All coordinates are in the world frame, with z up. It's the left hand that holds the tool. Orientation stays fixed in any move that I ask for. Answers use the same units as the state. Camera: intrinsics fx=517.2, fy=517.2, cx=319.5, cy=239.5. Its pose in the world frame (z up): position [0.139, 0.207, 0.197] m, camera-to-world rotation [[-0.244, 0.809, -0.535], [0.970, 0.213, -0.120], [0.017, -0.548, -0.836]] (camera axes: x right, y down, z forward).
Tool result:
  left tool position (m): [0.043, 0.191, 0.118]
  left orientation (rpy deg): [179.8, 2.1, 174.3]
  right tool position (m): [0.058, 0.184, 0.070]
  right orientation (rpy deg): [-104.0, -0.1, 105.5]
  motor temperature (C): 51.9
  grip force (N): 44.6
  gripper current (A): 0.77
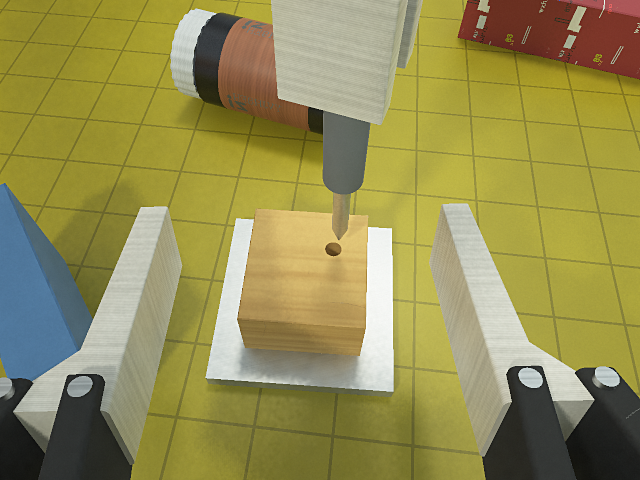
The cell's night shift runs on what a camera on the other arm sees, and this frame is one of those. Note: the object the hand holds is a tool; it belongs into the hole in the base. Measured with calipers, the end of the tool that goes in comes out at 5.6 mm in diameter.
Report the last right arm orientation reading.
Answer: [-104.0, -0.1, 105.5]

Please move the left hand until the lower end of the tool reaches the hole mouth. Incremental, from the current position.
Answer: [0.000, -0.002, -0.007]

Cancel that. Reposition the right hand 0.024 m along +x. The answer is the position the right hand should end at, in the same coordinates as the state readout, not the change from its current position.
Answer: [0.082, 0.184, 0.070]
